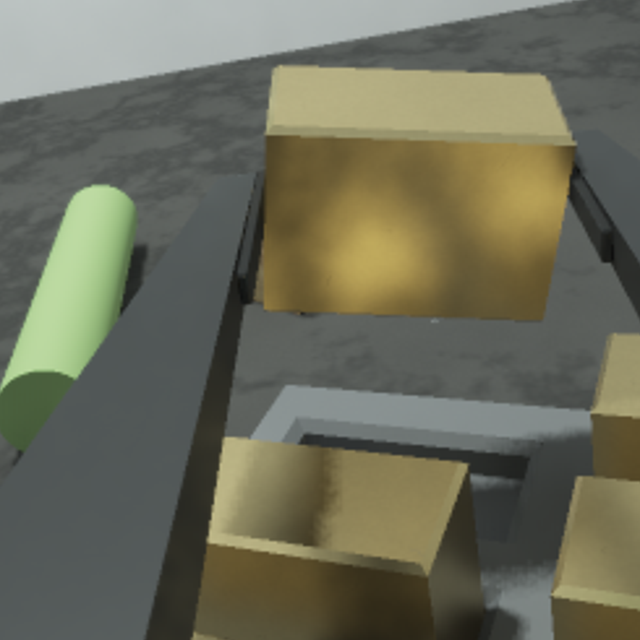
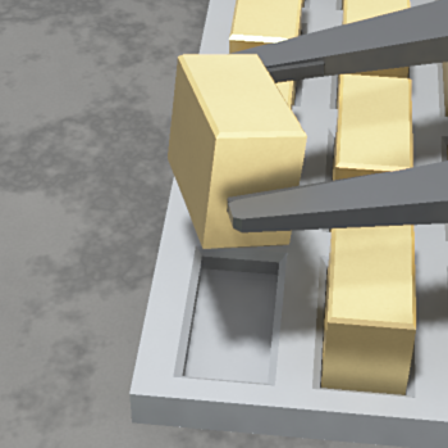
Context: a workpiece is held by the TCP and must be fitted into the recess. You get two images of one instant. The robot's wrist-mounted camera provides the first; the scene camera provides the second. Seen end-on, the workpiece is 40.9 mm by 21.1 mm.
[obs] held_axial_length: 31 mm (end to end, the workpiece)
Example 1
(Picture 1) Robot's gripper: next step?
Swing the workpiece's rear end 10 deg to the left and 9 deg further from the camera, pivoting on its lower end. Roll it 19 deg clockwise, as seen from its rear end. Move the workpiece 5 mm to the left and 1 mm nearer to the camera. Then slide it straight in.
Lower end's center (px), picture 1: (398, 278)
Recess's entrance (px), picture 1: (393, 473)
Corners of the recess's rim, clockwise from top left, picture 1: (302, 424), (529, 446), (504, 533), (256, 499)
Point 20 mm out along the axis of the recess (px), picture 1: (379, 372)
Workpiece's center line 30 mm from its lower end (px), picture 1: (415, 105)
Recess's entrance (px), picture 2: (233, 311)
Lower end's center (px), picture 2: (224, 202)
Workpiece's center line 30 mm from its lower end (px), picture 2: (239, 94)
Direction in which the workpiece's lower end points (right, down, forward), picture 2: [-0.12, 0.87, 0.48]
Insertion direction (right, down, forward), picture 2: [-0.01, 0.75, 0.66]
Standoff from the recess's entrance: 36 mm
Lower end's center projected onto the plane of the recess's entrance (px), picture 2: (224, 298)
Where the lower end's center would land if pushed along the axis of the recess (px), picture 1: (423, 465)
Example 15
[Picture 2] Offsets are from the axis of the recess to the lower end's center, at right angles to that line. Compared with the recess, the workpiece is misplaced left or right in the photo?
Left
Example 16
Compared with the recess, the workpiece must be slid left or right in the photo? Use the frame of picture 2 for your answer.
Right
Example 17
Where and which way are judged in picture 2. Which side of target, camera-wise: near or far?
Far.
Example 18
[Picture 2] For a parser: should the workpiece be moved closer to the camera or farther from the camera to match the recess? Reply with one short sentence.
It should be moved closer to the camera.
